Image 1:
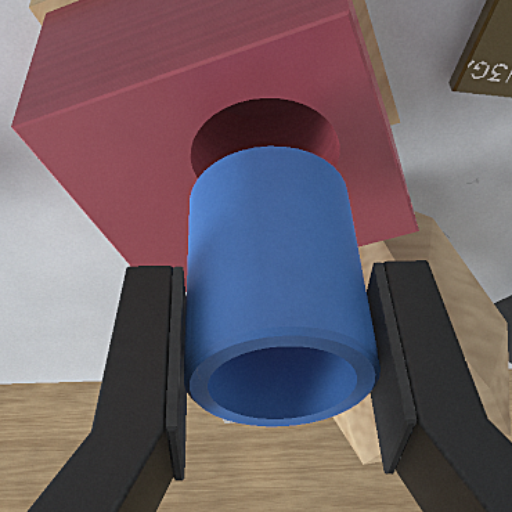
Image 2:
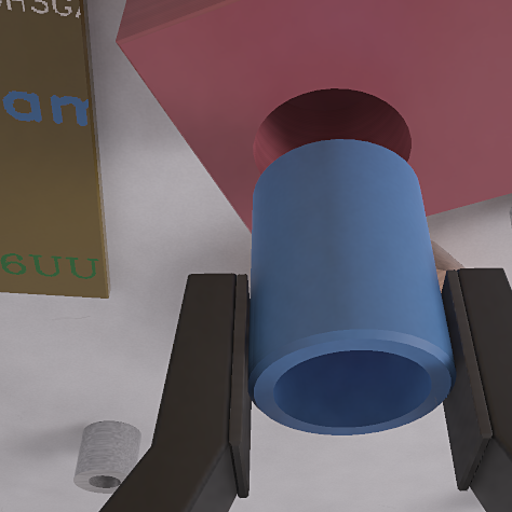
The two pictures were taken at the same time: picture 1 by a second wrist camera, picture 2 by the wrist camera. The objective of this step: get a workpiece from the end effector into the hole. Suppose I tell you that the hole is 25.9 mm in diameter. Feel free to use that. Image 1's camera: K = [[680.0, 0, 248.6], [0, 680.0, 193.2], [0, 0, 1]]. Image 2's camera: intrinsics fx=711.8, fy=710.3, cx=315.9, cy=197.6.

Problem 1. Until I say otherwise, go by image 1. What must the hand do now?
It's lined up and straight, so push it straight in.
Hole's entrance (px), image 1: [265, 156]
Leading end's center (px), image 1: [268, 204]
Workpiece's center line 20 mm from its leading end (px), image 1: [276, 308]
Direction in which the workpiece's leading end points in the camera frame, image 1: [-0.04, -0.72, 0.69]
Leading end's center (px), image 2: [336, 201]
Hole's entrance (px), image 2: [332, 151]
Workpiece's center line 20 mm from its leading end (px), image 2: [345, 310]
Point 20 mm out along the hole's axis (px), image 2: [339, 245]
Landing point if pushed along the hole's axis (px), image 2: [332, 151]
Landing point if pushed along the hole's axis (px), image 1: [265, 156]

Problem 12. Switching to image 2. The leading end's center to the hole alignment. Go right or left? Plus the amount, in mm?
0.0 mm
